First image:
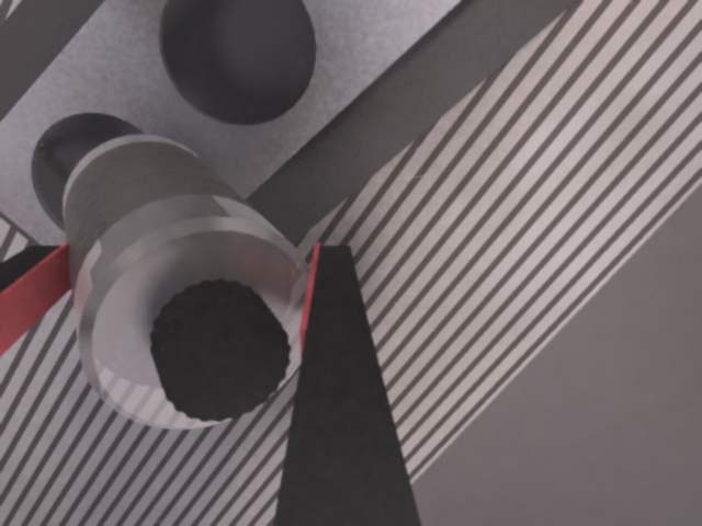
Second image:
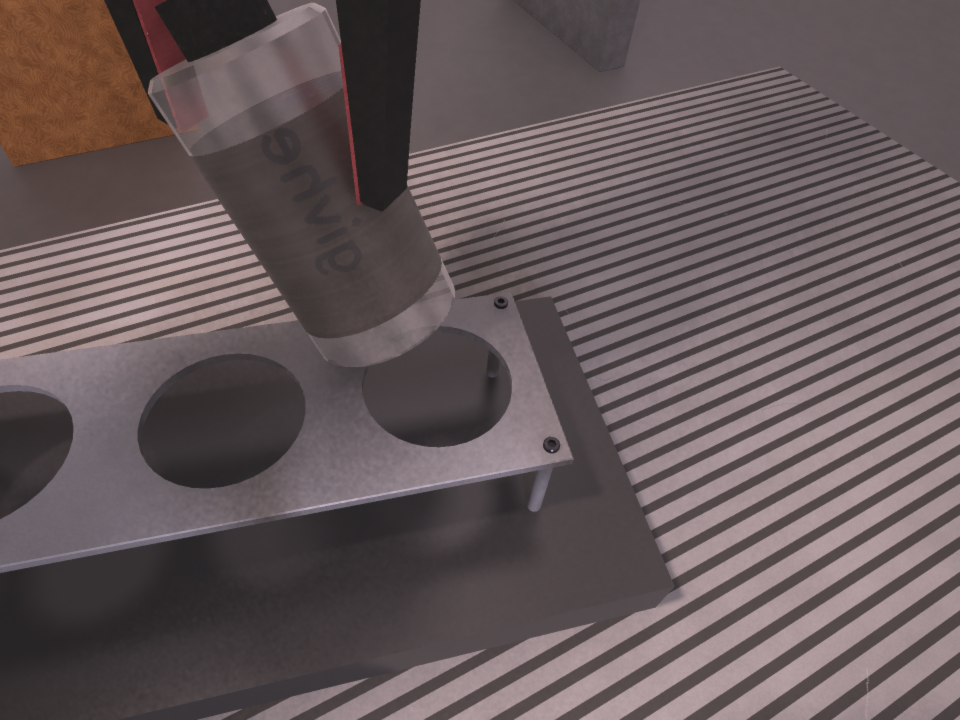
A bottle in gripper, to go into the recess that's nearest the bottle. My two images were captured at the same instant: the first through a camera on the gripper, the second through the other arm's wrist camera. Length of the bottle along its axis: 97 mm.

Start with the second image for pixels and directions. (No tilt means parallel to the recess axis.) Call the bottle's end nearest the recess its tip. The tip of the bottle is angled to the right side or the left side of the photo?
It is angled to the right side.
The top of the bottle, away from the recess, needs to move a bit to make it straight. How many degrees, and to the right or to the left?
22° to the right
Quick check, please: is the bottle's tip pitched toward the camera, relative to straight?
Yes
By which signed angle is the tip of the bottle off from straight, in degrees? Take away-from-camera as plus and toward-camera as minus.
-16°
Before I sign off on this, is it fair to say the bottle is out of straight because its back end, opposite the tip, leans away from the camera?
Yes
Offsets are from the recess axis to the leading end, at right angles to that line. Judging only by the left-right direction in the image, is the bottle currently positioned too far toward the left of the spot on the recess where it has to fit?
Yes
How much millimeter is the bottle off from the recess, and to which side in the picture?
14.7 mm to the left
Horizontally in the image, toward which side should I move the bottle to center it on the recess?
The right.
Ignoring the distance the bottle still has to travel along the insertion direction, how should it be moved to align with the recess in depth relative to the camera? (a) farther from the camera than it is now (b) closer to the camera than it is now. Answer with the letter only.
b
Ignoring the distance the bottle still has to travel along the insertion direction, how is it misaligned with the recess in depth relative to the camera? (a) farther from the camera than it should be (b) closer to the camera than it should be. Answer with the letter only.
a
